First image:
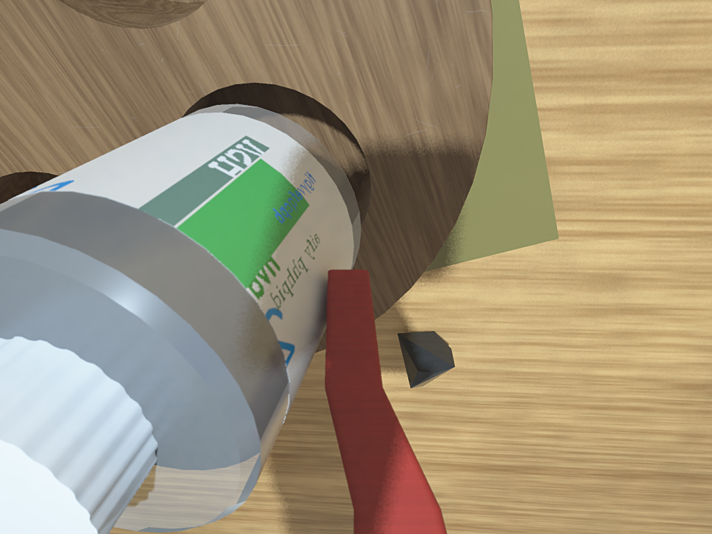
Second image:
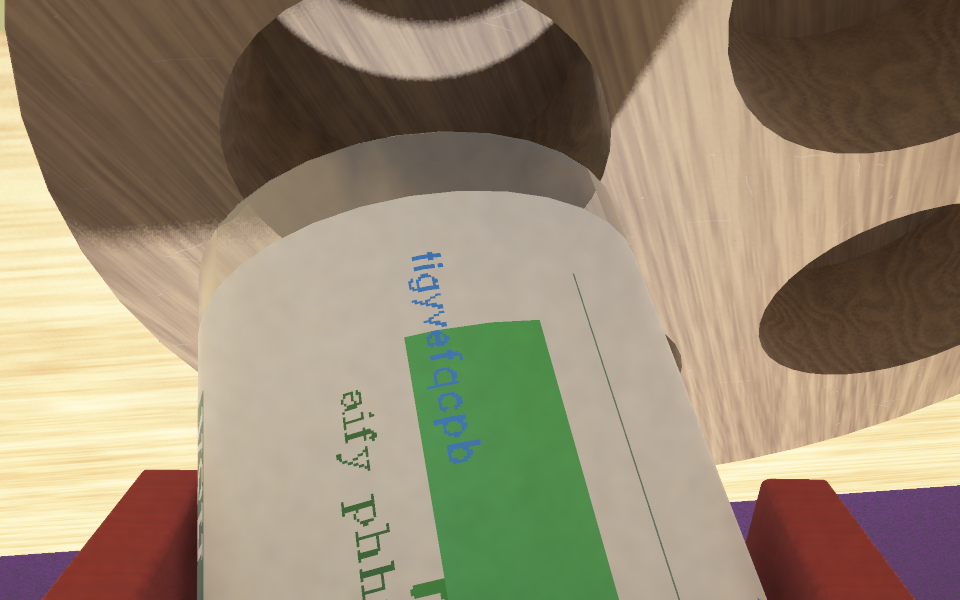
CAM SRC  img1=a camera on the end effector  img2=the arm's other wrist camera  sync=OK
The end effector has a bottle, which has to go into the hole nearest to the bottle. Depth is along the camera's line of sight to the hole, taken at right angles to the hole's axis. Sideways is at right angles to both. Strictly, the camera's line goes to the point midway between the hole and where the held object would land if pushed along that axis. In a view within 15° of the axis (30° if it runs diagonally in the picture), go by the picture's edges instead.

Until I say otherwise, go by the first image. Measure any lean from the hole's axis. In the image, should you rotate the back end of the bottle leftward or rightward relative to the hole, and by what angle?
Rightward, 10.5°
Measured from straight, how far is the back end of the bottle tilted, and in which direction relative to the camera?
2.5°, toward the camera
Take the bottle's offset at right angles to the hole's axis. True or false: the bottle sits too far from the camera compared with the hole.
False
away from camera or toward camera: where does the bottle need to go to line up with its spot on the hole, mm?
away from camera, 2.2 mm
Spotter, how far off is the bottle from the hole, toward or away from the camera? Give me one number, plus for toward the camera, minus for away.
+2.2 mm
